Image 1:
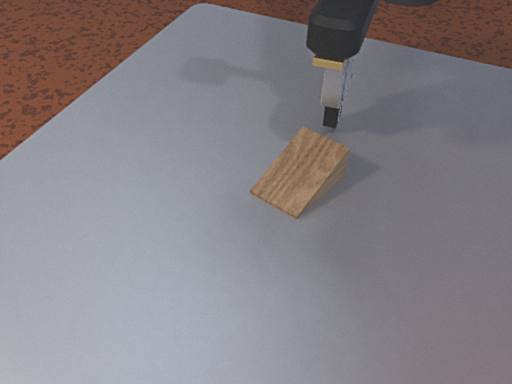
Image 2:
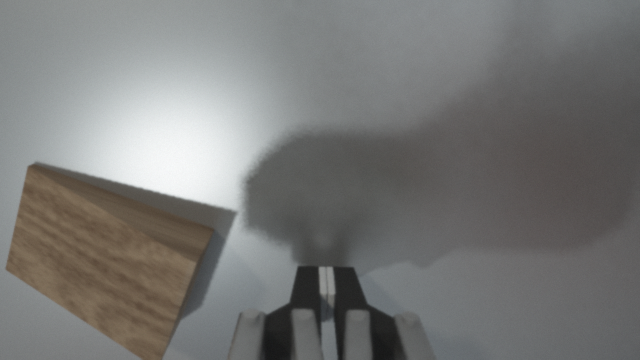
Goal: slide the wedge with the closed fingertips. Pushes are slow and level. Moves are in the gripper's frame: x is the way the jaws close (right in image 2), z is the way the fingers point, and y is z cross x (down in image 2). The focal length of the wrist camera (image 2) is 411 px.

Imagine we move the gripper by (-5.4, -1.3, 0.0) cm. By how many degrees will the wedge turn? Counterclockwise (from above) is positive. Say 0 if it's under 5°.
23

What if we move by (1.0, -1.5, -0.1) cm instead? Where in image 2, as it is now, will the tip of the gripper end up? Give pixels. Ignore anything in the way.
(355, 245)

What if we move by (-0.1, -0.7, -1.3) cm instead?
(325, 280)

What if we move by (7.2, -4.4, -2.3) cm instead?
(583, 192)
